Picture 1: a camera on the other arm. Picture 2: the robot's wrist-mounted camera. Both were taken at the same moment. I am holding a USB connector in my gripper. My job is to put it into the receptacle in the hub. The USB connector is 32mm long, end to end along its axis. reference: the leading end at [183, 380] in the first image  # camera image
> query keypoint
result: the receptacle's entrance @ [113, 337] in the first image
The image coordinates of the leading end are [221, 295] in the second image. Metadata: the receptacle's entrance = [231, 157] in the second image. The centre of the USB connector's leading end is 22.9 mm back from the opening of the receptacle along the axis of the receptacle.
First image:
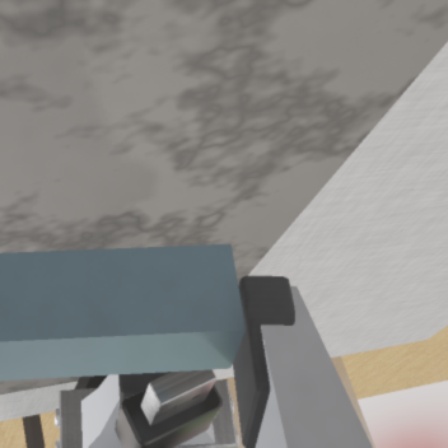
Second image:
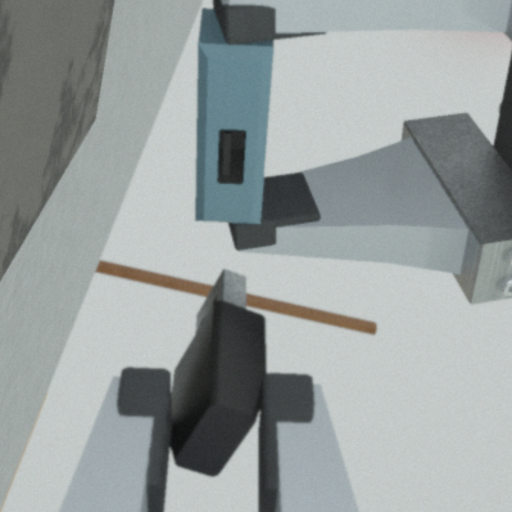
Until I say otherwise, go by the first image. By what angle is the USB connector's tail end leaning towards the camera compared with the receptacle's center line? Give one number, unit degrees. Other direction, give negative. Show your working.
Leading end at [183, 380]
30 mm back along its center line: [159, 432]
If it were straight, that would be at [168, 432]
The difference has a component of 2.4 px towards the camera
At about 4.97 px/mm, that's 2.4 / 4.97 = 0.5 mm
Its tail end leans asin(0.5 / 30) = 1° that way, so its leading end points away from the camera
Final answer: 1

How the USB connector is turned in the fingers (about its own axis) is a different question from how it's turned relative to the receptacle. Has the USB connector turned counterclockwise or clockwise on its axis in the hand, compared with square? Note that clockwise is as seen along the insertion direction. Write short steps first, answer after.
Across its leading end, its midline runs from [177, 368] to [189, 391]
Square in the fingers, that would run from [182, 367] to [184, 392]
So it's rolled about 22° clockwise
Final answer: clockwise

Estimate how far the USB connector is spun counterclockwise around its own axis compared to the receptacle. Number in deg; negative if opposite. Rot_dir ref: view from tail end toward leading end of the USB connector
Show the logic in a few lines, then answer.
Across its leading end, its midline runs from [177, 368] to [189, 391]
Matched to the receptacle, that would run from [182, 367] to [184, 392]
So it's rolled about 22° clockwise
Final answer: -22

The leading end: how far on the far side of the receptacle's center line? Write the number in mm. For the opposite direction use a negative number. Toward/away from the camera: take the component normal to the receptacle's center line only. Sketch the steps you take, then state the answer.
The first image: leading end at [183, 380], receptacle at [113, 337]
The second image: leading end at [221, 295], receptacle at [231, 157]
Let g be the gap along the axis, d the offset away from the first image's camera, and s the offset to the right in the first image
s ≈ 13.0 mm
In the first image it looks 6.1 mm out along the axis: 0.38 g - 0.92 d + 0.12 s = 6.1
In the second image it looks 24.3 mm out along the axis: 0.57 g + 0.22 d + 0.79 s = 24.3
Solving: g = 22.9 mm, d = 4.5 mm
Final answer: 4.5

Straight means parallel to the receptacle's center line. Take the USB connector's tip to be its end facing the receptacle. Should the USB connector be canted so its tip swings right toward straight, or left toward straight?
Left

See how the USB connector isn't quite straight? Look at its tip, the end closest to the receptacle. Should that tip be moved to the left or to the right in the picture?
Left

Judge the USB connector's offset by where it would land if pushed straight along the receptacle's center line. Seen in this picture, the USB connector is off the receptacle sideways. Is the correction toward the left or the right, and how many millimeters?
Toward the left, 13.0 mm
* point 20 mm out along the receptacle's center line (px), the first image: [108, 382]
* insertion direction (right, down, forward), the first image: [0.05, -0.66, -0.75]
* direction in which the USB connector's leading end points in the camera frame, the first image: [0.11, -0.65, -0.75]
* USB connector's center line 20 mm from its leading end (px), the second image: [217, 380]
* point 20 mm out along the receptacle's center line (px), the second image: [229, 225]
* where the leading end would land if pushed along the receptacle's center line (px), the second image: [224, 213]
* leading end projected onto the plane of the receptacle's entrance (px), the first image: [198, 328]

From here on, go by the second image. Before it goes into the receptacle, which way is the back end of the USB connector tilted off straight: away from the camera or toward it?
The back end is tilted 4° toward the camera.

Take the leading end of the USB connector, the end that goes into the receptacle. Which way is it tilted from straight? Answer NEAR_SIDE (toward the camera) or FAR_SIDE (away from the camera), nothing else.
FAR_SIDE
